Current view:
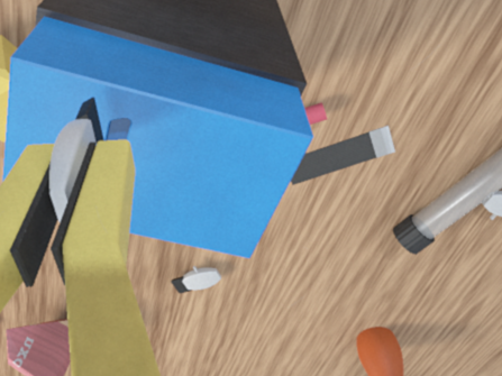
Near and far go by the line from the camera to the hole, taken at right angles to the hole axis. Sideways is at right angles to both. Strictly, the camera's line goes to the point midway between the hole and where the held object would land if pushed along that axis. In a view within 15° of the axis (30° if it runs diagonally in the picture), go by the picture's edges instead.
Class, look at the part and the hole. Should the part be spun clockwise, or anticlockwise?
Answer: clockwise

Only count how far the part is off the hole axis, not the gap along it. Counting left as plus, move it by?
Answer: -6.6 mm

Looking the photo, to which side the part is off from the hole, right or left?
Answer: Left

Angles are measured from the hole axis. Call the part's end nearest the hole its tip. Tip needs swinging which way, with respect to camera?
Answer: Toward the camera.

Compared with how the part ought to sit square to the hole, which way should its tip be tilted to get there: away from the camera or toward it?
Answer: Toward it

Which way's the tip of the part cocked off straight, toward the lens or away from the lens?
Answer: Away

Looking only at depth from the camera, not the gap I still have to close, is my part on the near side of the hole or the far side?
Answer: It's on the near side.

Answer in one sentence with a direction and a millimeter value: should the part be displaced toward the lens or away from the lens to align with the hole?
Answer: It should be displaced 6.1 mm away from the lens.

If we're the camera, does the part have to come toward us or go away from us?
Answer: away from us
